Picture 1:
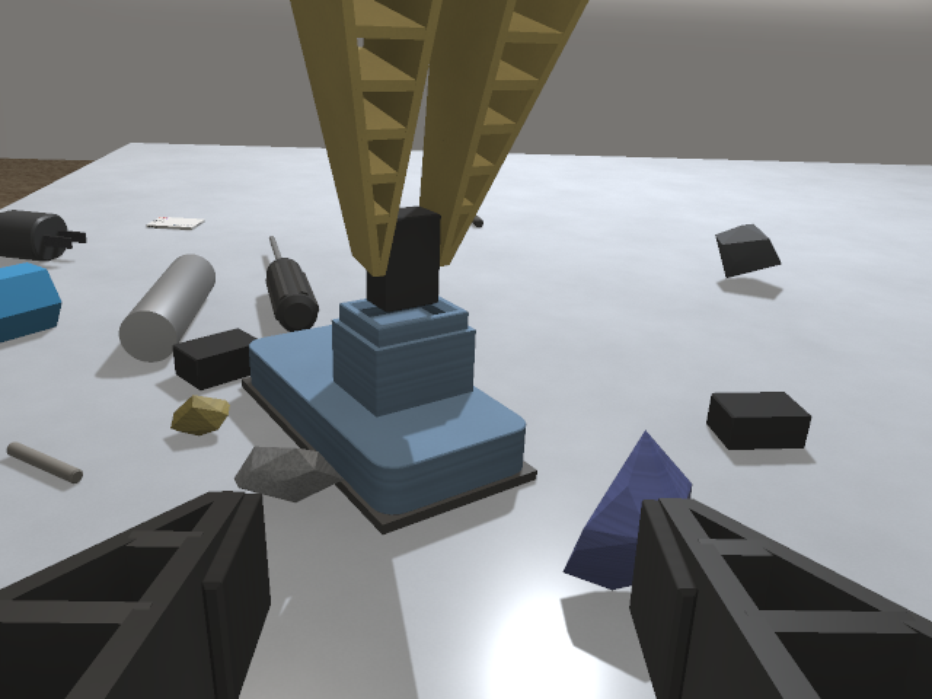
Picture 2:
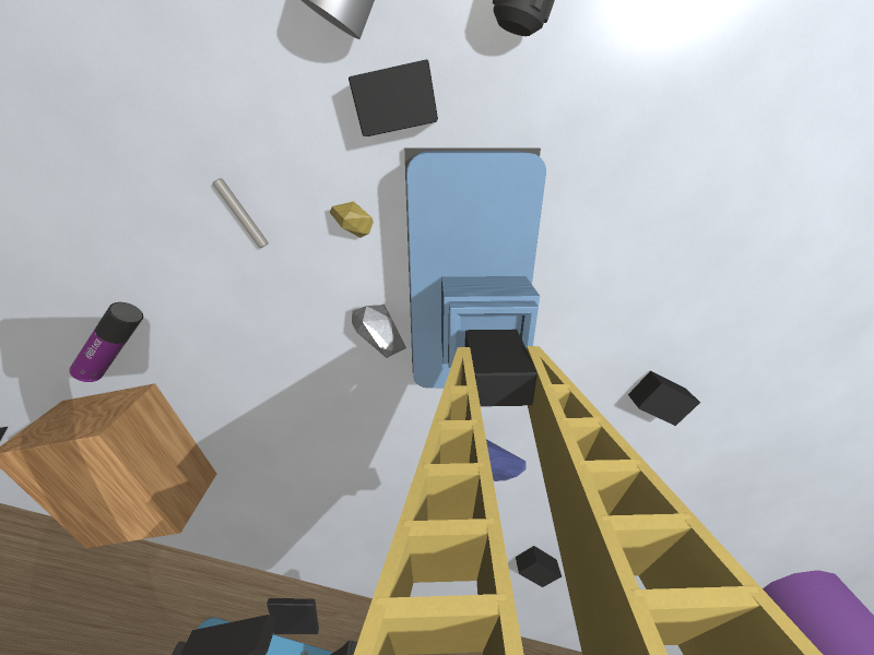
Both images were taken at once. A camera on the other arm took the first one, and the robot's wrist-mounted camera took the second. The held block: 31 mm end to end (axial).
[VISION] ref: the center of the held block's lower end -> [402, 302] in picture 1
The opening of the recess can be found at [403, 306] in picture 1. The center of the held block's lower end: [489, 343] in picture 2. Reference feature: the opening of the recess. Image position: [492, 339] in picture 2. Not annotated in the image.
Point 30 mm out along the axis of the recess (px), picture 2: [506, 383]
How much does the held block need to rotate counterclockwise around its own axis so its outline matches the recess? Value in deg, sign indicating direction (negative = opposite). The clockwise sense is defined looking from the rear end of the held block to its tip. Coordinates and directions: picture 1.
0
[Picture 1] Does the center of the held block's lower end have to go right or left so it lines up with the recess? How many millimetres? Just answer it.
Right, 0.5 mm
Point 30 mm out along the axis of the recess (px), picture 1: [404, 220]
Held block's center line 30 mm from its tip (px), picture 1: [403, 214]
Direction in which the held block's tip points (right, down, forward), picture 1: [-0.04, 0.92, 0.39]
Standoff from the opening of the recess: 2.1 mm
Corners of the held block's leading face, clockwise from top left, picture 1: [368, 301], [416, 292], [436, 303], [386, 312]
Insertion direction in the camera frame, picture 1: [-0.04, 0.92, 0.39]
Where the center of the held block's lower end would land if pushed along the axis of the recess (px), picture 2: [489, 341]
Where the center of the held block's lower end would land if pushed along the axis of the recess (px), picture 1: [402, 308]
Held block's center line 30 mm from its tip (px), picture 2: [504, 389]
